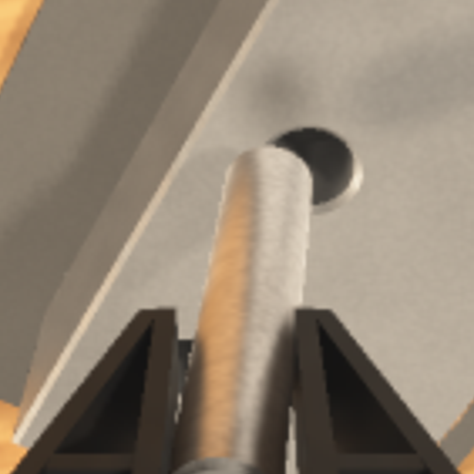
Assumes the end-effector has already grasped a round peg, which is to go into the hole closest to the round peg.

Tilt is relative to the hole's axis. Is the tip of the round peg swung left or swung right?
It's swung right.
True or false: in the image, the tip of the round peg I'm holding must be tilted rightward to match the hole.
False
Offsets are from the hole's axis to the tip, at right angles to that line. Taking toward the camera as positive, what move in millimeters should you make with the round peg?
-4 mm
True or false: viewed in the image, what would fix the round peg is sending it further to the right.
True
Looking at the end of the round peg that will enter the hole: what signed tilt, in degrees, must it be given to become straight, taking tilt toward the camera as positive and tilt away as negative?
4°
